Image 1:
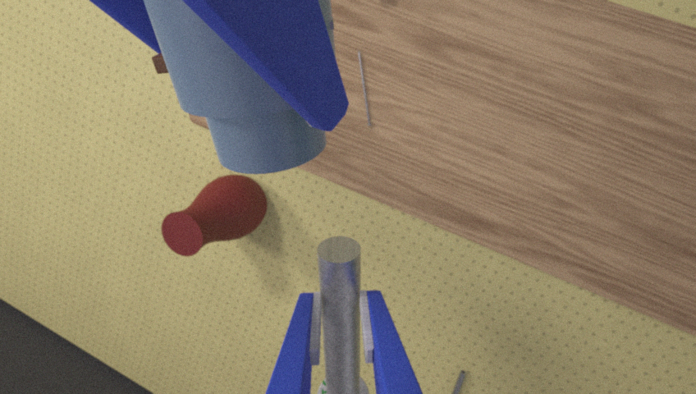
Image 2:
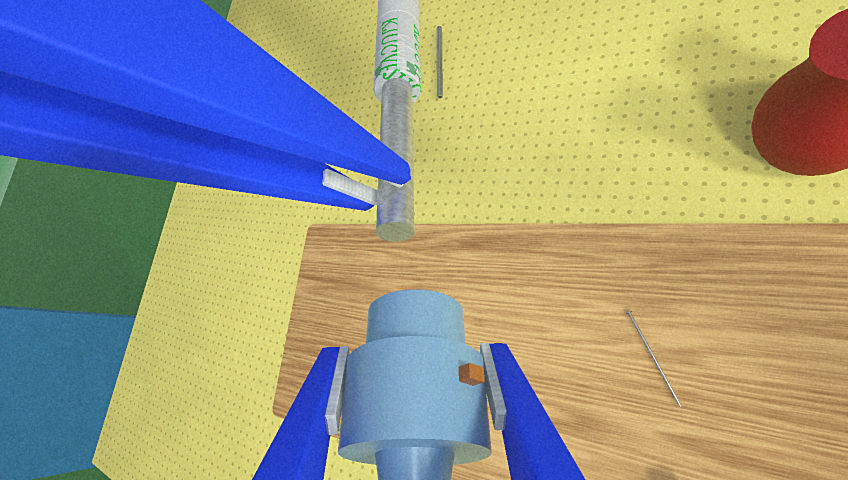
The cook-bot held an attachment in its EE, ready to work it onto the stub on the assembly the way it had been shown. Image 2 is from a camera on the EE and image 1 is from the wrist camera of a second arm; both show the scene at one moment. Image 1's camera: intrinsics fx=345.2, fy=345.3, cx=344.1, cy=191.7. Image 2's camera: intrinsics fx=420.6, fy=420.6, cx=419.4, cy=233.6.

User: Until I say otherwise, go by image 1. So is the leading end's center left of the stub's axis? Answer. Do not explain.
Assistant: yes
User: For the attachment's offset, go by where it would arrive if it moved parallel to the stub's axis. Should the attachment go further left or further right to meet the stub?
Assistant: right
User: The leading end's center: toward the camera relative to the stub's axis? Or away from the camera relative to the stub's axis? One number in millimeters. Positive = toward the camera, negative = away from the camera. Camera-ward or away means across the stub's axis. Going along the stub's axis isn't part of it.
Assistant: 2.5
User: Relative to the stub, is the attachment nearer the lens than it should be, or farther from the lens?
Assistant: Nearer
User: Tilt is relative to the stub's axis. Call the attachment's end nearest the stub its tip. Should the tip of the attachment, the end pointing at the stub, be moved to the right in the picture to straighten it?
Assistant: No
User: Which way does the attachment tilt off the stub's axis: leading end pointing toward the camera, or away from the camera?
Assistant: away
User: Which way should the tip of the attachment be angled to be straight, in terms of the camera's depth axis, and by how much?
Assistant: Toward the camera, 4°
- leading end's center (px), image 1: (273, 148)
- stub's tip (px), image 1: (338, 248)
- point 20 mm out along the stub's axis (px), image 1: (336, 177)
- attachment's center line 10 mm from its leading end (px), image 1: (263, 100)
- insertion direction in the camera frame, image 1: [0.02, 0.88, 0.47]
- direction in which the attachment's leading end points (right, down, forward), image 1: [0.08, 0.84, 0.54]
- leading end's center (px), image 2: (415, 312)
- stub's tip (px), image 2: (395, 232)
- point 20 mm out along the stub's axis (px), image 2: (394, 296)
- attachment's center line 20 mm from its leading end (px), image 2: (415, 401)
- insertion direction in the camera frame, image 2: [-0.02, -0.86, 0.51]
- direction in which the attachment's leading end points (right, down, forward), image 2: [0.00, -0.80, 0.60]
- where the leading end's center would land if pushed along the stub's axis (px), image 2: (414, 208)
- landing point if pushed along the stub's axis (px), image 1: (286, 259)
